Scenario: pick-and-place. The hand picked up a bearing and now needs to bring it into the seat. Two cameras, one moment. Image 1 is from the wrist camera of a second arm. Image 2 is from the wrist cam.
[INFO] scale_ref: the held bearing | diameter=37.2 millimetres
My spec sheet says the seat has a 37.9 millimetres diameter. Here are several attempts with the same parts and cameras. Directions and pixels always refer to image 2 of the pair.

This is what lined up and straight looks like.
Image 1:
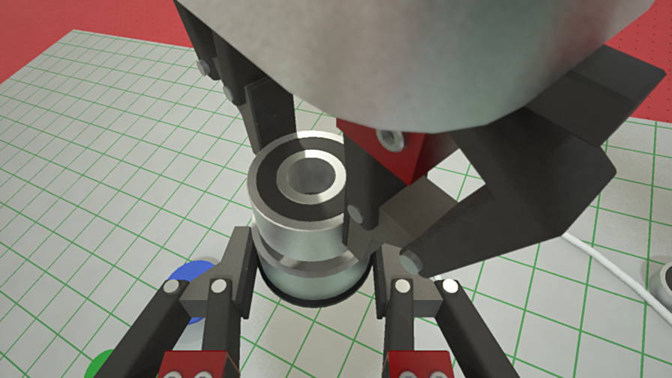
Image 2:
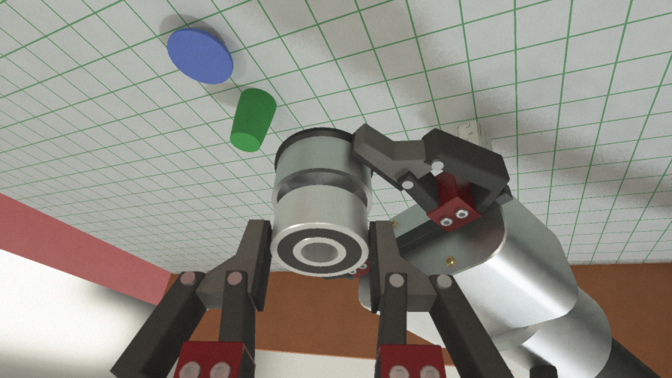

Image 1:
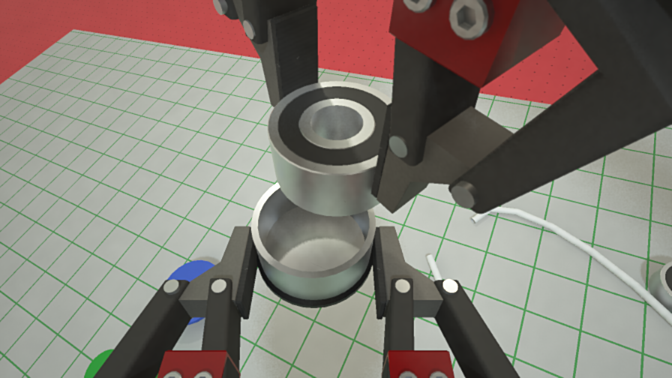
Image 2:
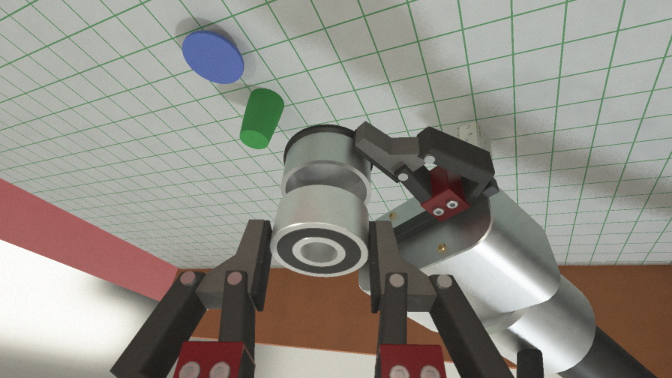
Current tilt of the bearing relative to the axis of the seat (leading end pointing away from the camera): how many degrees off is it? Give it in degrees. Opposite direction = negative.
0.0
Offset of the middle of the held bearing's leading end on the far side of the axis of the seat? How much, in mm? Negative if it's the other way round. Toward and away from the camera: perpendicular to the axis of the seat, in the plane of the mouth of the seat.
-9.6
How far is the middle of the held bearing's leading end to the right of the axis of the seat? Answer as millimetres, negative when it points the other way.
-0.6
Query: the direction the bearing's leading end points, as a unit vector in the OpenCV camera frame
[0.06, -0.74, 0.67]

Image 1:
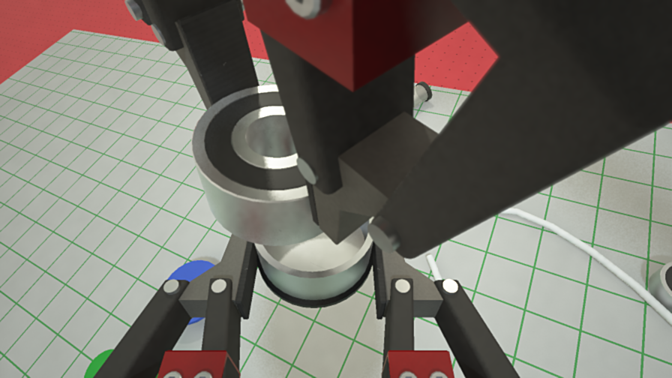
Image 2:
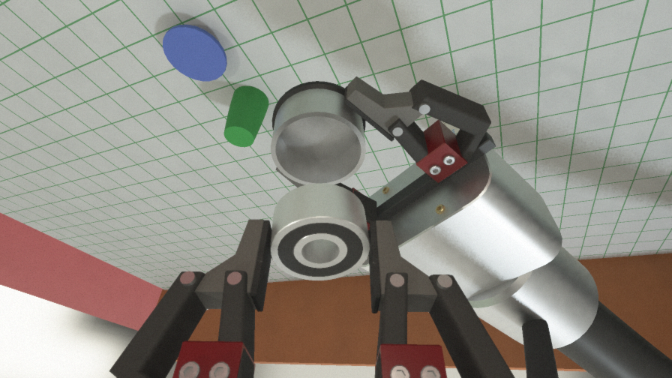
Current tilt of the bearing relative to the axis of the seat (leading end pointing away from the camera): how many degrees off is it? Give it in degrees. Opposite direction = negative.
3.4
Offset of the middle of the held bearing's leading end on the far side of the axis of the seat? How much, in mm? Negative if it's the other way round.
10.6
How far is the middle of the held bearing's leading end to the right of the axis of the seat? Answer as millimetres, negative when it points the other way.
0.9
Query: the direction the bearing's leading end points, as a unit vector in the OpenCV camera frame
[-0.06, -0.66, 0.75]

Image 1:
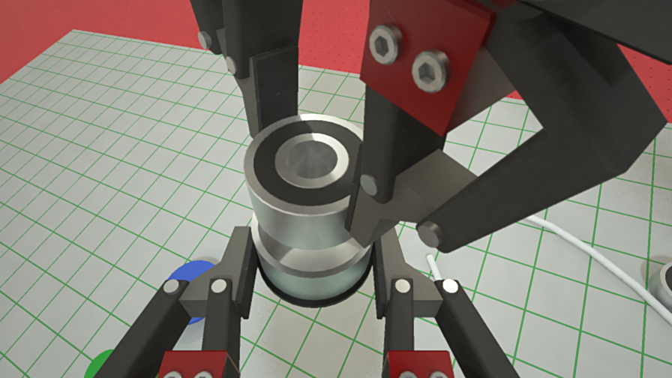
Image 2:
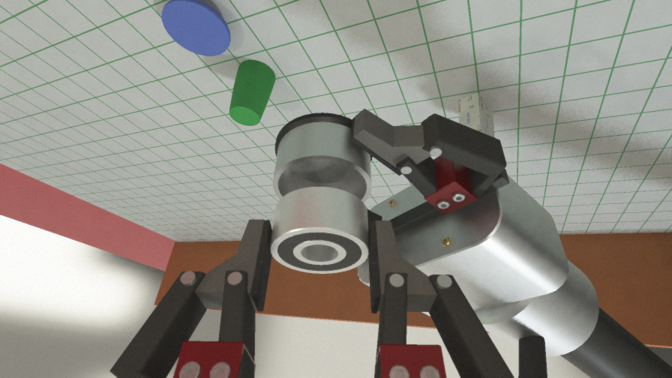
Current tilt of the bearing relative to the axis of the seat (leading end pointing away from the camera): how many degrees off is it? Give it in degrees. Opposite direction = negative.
0.4
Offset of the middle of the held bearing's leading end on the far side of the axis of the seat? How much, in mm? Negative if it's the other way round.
-0.3
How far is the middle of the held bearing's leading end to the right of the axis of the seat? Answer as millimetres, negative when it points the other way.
0.1
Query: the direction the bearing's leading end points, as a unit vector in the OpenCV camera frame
[0.02, -0.80, 0.60]

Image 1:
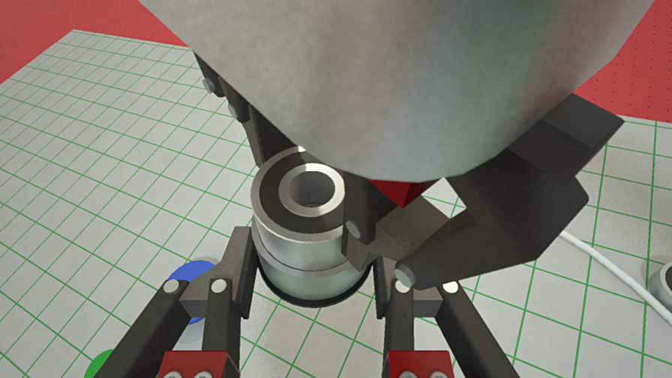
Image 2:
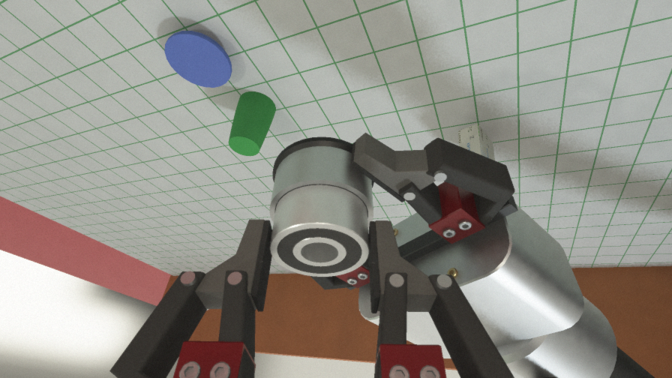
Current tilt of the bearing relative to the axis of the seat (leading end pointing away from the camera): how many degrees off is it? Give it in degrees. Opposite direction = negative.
0.0
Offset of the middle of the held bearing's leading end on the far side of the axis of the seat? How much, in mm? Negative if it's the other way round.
0.0
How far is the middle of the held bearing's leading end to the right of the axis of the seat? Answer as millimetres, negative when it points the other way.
0.0
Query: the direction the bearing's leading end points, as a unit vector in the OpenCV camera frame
[0.02, -0.74, 0.67]

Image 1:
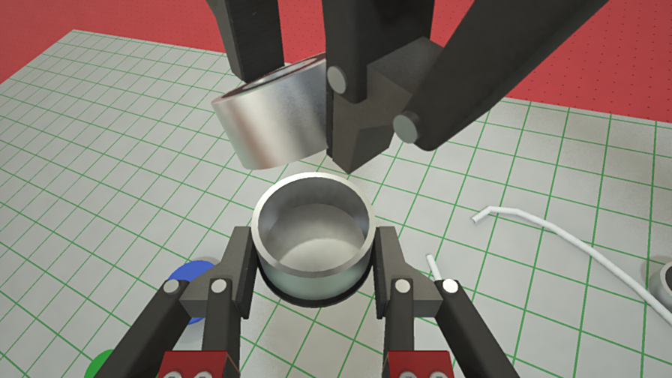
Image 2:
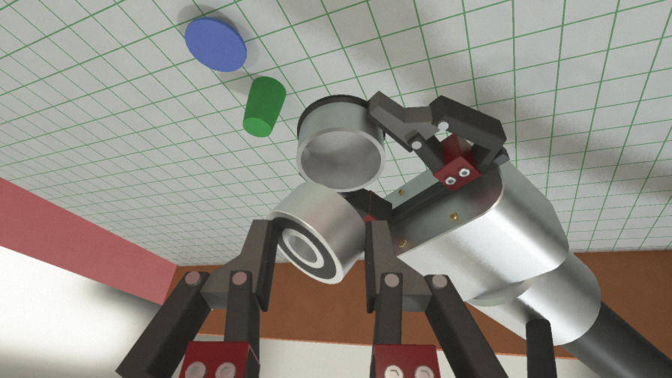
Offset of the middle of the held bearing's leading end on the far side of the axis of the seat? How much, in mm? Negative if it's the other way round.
-1.9
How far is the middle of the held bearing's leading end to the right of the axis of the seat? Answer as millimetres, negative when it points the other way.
-4.3
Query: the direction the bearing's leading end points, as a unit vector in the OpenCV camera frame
[0.58, -0.60, 0.55]
